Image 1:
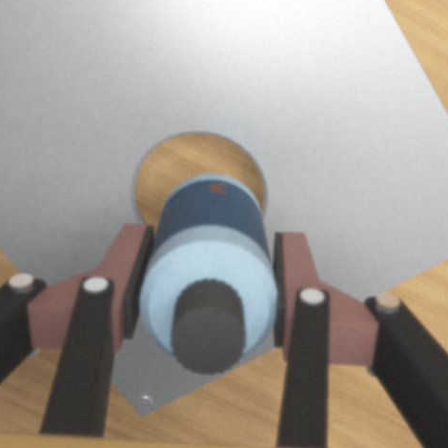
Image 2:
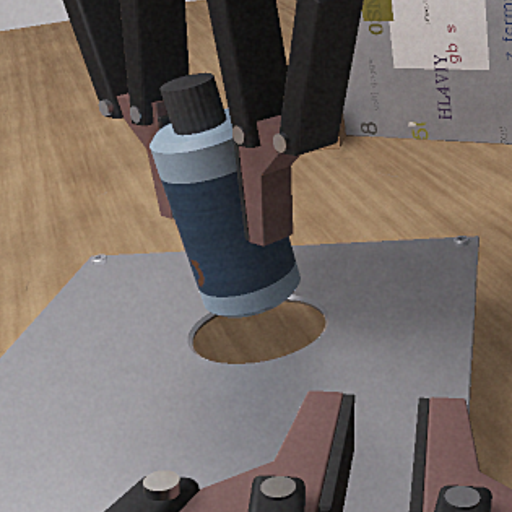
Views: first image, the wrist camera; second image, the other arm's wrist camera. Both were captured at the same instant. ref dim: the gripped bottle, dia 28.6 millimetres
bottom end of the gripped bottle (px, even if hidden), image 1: (211, 219)
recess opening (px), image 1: (199, 196)
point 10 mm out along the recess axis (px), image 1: (195, 210)
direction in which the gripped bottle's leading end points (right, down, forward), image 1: [-0.03, -0.24, 0.97]
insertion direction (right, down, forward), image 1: [0.03, -0.32, 0.95]
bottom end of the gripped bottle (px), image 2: (254, 295)
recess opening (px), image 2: (258, 327)
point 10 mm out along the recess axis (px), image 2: (253, 296)
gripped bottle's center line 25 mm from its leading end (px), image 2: (229, 218)
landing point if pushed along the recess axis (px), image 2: (258, 318)
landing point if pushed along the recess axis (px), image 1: (213, 208)

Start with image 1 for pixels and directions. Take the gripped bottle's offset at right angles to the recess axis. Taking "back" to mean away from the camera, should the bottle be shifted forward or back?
forward

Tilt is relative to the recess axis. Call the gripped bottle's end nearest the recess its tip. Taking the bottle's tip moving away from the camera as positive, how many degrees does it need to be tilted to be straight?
-5.6°

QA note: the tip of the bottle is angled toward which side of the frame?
Left

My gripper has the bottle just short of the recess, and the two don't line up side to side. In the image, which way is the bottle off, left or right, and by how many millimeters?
Right, 4.8 mm
